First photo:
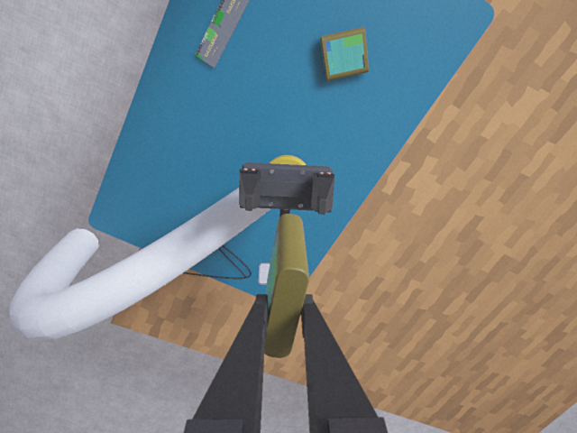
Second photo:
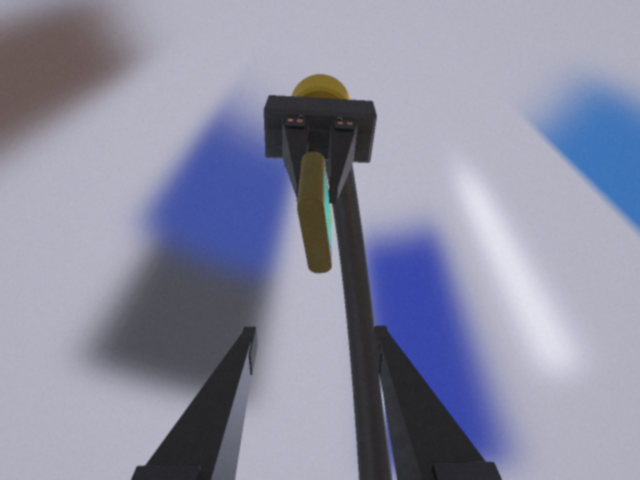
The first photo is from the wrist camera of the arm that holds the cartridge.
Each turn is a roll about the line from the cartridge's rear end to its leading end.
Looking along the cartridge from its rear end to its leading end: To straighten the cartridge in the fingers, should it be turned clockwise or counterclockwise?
Counterclockwise
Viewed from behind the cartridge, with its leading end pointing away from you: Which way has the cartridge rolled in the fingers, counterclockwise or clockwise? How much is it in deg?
10 degrees clockwise
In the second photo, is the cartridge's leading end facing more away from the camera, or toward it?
Toward
